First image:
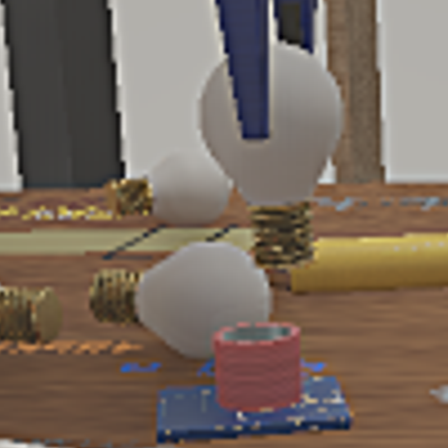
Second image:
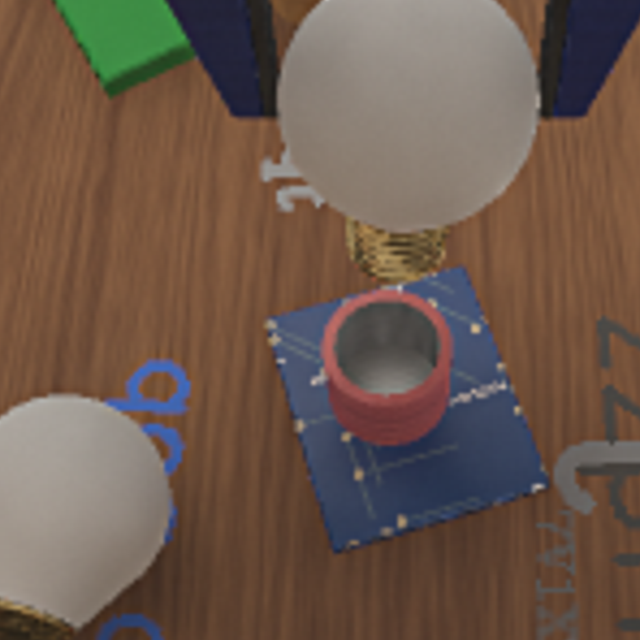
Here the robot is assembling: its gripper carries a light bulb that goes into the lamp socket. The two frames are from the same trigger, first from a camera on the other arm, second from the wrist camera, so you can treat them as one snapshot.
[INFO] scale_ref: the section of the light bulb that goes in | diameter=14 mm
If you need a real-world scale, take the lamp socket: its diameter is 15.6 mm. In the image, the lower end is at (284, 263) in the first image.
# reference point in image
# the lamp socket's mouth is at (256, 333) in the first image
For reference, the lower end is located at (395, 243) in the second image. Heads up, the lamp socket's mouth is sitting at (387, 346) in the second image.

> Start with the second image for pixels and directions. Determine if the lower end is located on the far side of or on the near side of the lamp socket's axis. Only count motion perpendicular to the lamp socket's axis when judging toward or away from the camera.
Far side

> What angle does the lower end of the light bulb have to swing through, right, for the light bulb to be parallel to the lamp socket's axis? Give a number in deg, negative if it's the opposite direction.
+3

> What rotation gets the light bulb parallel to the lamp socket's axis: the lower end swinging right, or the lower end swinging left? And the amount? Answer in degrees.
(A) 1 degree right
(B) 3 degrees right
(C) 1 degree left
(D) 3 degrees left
B
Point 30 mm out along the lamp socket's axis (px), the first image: (246, 197)
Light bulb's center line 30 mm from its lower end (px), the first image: (271, 123)
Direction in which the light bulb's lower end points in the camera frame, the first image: [0.08, 0.95, 0.30]
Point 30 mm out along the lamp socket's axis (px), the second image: (383, 236)
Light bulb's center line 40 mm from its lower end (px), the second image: (412, 52)
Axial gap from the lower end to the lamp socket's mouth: 15.8 mm
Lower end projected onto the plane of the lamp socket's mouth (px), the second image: (396, 299)
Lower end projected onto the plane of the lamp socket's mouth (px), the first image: (289, 334)

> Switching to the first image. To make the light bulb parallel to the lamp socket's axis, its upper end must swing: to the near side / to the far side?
Far side

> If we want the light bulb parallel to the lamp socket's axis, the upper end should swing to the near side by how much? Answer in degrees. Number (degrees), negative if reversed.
-3

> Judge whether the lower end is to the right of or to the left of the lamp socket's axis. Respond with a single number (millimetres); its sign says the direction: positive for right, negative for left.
+7.2

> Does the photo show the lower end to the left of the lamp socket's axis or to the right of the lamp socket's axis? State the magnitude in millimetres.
Right, 7.2 mm
